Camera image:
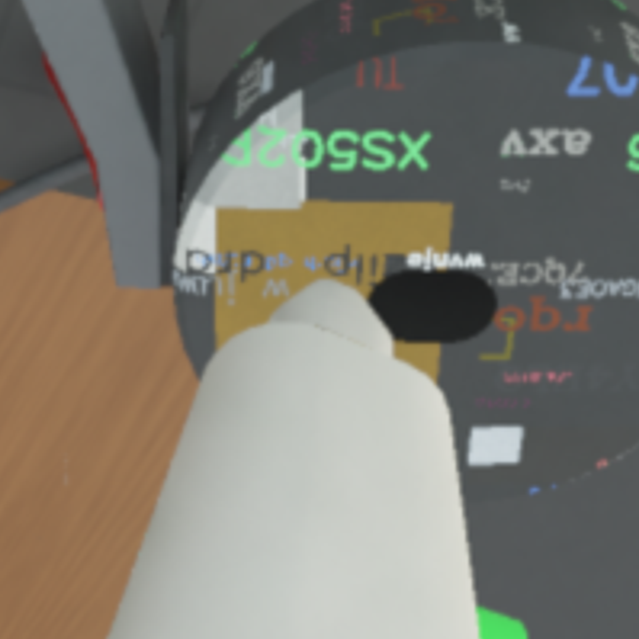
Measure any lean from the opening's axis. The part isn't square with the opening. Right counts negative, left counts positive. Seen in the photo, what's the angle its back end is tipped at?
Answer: 4°
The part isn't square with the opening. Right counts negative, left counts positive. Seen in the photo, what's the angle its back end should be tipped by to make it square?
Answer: -4°
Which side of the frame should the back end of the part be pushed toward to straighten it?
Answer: Right
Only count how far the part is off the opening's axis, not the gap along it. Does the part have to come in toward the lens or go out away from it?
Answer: out
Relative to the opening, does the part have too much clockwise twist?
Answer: Yes.
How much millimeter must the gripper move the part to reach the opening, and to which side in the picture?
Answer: 10.4 mm to the right
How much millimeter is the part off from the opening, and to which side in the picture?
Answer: 10.4 mm to the left
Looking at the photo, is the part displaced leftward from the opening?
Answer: Yes
